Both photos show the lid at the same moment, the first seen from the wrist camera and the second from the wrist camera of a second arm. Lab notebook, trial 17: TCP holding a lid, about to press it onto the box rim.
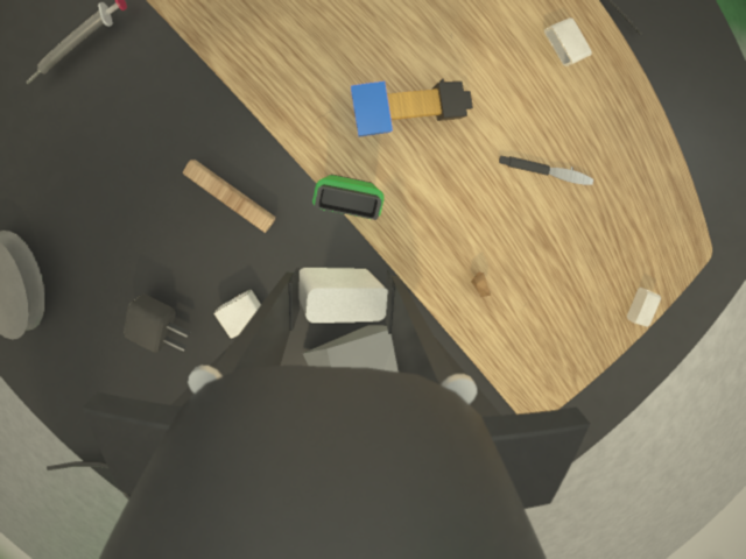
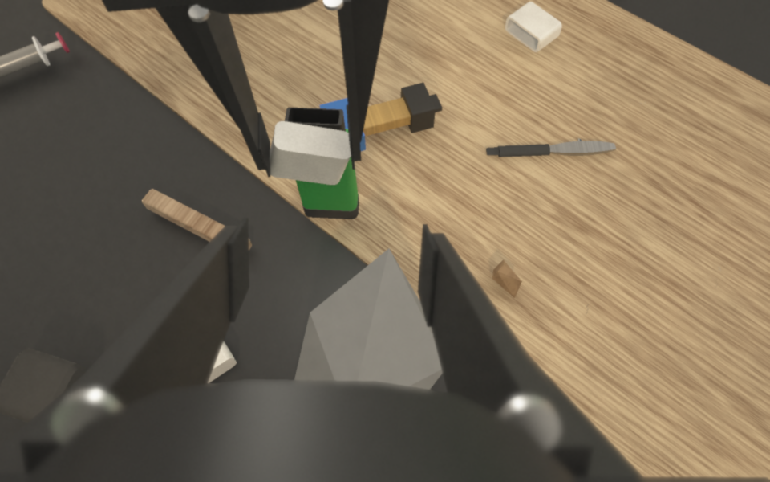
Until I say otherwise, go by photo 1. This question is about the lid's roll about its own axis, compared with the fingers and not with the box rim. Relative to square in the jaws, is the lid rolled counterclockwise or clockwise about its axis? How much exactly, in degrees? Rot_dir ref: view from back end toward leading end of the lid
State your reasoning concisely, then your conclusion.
Across its leading end, its midline runs from (296, 283) to (368, 283)
Square in the fingers, that would run from (296, 286) to (368, 280)
So it's rolled about 5° clockwise
So: 5 degrees clockwise
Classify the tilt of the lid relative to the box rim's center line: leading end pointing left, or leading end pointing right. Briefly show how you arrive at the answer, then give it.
Leading end at (333, 283)
20 mm back along its center line: (347, 303)
If it were straight, that would be at (331, 301)
The difference has a component of 16.4 px right
At about 2.78 px/mm, that's 16.4 / 2.78 = 5.9 mm
Its back end leans asin(5.9 / 20) = 17° that way, so its leading end points left
So: left
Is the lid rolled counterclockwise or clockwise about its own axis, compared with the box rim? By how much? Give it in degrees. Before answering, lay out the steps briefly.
Across its leading end, its midline runs from (296, 283) to (368, 283)
Matched to the box rim, that would run from (297, 280) to (368, 286)
So it's rolled about 5° counterclockwise
So: 5 degrees counterclockwise
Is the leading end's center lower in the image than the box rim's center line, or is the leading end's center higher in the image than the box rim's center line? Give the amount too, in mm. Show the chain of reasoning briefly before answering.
Leading end at (333, 283), box rim at (348, 203)
Gap along the axis ≈ 6.5 mm
Pushed straight on, it lands at (334, 278)
Its miss has a component of 75.3 px down in the image
Scale that way ≈ 2.36 px/mm
Offset = 75.3 / 2.36 = 31.9 mm
So: 31.9 mm lower
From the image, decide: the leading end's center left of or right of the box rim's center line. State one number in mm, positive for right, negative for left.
-6.4
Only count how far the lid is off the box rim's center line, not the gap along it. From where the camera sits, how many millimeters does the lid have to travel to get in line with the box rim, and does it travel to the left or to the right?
6.4 mm, to the right
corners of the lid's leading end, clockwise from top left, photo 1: (298, 267), (370, 268), (366, 298), (295, 298)
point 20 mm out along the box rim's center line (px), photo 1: (347, 209)
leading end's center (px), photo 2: (304, 167)
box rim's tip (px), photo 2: (314, 116)
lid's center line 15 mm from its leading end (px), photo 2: (310, 148)
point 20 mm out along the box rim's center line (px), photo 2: (308, 86)
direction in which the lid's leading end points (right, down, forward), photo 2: [-0.29, 0.40, 0.87]
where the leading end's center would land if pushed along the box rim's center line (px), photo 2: (306, 176)
